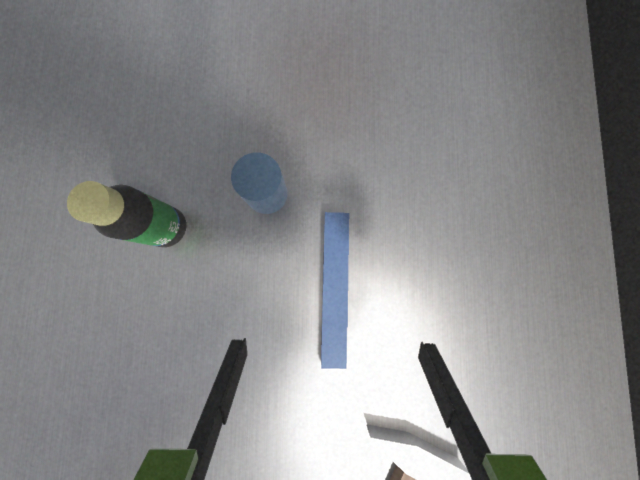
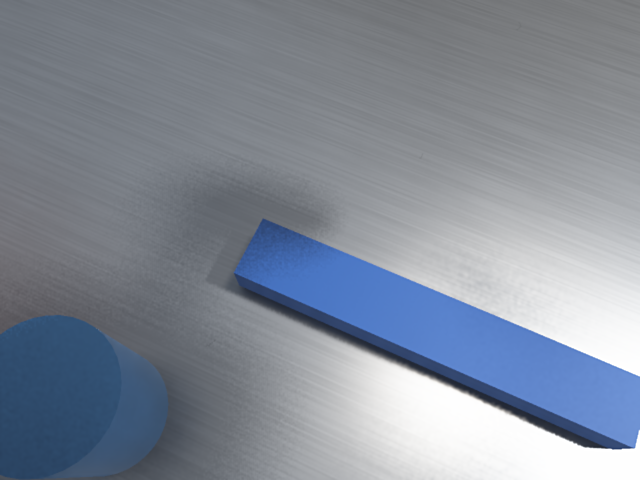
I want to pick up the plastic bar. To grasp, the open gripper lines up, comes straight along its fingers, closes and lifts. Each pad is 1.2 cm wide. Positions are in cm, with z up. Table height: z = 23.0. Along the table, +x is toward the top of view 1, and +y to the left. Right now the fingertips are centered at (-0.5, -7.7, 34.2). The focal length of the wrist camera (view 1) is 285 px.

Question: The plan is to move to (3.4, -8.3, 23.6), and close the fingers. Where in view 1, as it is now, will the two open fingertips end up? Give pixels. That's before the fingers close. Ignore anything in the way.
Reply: (281, 277) and (384, 279)

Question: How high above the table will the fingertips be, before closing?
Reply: 0.6 cm

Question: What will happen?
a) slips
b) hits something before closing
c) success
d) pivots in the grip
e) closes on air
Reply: c

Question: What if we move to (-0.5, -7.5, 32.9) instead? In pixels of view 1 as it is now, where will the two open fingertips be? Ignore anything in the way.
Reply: (248, 340) and (408, 343)

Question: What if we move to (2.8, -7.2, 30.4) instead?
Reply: (254, 285) and (390, 288)
